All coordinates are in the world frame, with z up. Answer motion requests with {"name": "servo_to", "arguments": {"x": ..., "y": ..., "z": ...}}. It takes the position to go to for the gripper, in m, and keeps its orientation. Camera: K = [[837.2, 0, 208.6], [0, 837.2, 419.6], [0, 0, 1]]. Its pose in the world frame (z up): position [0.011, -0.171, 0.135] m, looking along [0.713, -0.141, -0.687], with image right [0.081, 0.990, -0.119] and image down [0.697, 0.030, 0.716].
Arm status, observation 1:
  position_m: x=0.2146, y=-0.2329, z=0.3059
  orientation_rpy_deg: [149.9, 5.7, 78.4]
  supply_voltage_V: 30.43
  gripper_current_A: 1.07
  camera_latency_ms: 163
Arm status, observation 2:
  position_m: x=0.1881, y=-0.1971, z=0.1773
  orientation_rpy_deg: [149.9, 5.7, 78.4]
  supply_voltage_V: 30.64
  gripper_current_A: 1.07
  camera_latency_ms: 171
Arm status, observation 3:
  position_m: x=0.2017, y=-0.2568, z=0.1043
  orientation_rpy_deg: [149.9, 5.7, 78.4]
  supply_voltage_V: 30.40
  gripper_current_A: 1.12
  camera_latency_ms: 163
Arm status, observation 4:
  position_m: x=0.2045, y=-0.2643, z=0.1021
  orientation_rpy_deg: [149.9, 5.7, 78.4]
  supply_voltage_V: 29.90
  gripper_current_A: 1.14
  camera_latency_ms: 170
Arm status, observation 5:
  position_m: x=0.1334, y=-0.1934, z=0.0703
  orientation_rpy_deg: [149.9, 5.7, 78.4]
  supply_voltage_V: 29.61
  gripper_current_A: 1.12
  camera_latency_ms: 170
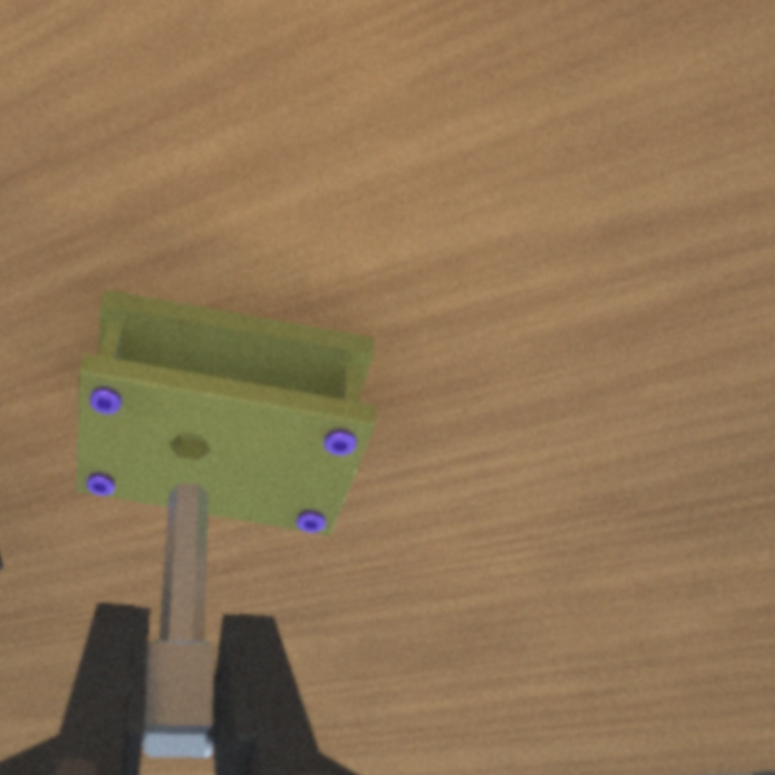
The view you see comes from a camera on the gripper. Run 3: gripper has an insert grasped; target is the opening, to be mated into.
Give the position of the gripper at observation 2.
x=0.1881, y=-0.1971, z=0.1773

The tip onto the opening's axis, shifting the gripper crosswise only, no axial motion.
{"name": "servo_to", "arguments": {"x": 0.1338, "y": -0.1949, "z": 0.0703}}
